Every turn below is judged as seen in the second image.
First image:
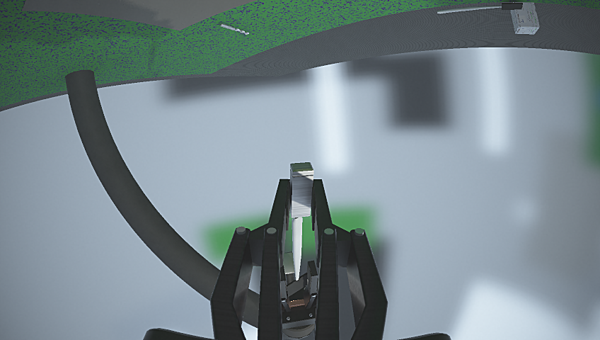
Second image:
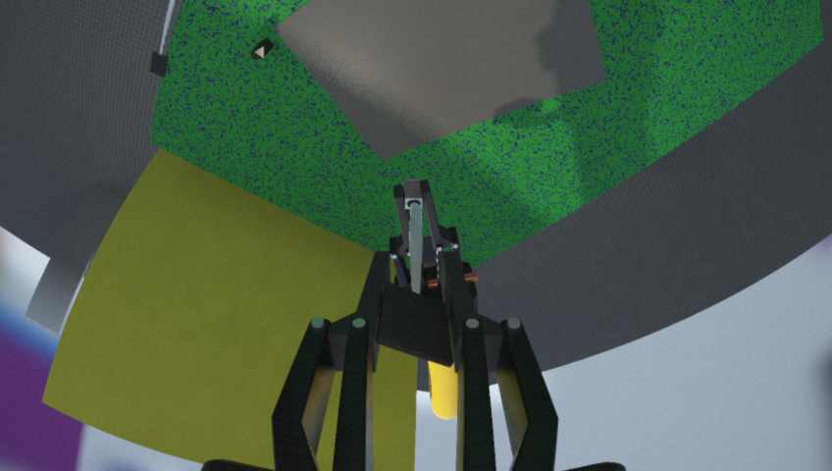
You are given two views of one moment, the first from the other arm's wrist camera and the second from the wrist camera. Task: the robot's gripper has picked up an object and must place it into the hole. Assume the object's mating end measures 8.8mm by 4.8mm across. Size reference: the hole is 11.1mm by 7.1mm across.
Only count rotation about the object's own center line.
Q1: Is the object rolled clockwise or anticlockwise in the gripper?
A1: Clockwise
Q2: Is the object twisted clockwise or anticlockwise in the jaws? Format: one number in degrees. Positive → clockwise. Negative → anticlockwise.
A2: 25
